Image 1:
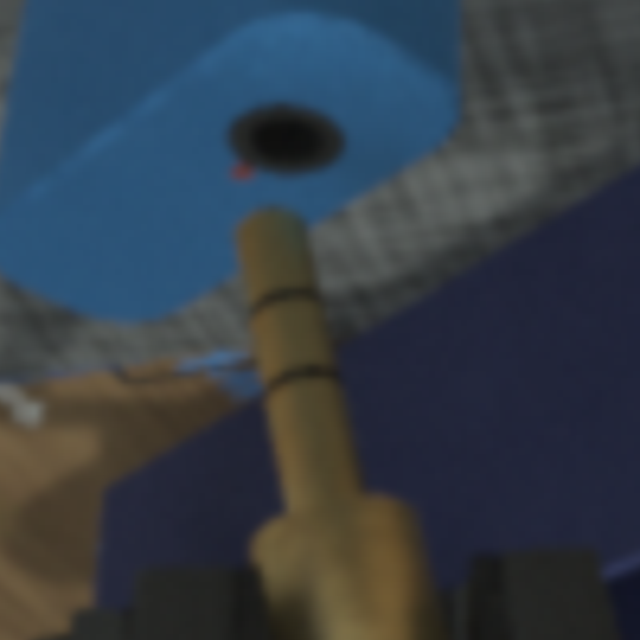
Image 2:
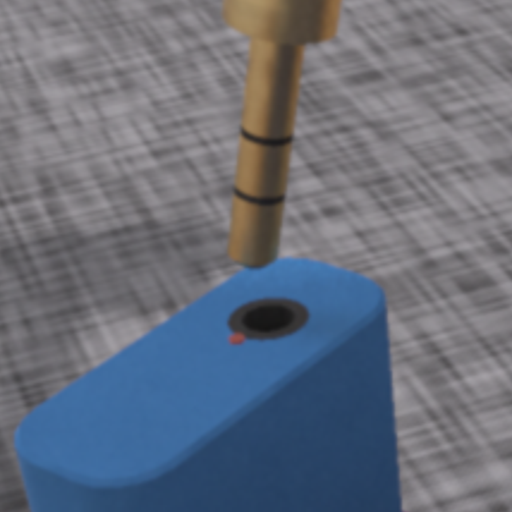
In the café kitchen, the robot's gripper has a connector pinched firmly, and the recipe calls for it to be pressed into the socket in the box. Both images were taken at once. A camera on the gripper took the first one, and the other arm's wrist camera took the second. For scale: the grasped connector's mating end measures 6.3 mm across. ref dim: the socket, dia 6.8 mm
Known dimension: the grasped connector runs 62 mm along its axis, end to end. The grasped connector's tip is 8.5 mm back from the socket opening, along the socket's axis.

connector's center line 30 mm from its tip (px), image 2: x=280, y=21
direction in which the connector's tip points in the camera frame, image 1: [-0.23, -0.78, 0.58]
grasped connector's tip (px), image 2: x=251, y=260
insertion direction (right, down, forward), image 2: [0.08, 0.75, 0.66]
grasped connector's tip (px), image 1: x=267, y=221
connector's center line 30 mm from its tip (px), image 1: x=335, y=536
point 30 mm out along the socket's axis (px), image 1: x=267, y=444
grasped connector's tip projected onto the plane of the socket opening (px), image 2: x=259, y=320
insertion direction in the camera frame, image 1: [-0.01, -0.79, 0.61]
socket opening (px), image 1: x=286, y=140
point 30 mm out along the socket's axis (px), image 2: x=239, y=92

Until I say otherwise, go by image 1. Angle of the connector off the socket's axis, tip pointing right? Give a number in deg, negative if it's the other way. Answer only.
-13

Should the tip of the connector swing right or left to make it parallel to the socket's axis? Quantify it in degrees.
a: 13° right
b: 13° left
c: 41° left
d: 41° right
a
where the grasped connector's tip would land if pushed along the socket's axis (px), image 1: x=273, y=141

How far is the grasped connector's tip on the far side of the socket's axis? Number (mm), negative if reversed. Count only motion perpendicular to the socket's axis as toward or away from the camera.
0.3
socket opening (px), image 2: x=268, y=318
